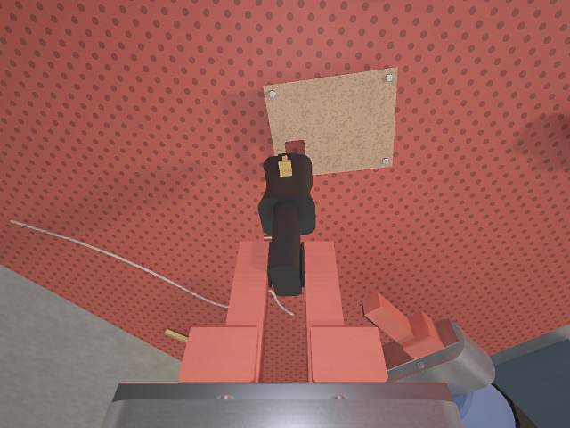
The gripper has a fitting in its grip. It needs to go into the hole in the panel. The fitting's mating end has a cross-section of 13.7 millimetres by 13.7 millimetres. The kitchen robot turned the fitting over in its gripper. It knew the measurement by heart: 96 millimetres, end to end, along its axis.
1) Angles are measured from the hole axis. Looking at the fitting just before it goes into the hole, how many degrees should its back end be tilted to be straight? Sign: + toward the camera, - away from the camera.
+14°
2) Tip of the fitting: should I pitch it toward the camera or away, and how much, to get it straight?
Away, 14°
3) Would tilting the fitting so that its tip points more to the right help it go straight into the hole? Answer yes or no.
yes
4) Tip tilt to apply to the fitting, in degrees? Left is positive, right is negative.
-3°
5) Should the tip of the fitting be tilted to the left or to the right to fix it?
The tip should be tilted to the right.
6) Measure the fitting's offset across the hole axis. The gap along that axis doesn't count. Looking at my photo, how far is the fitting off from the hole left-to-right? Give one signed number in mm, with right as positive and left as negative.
-4 mm
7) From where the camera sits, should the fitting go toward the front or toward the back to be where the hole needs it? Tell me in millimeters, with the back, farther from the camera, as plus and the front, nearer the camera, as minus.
-1 mm
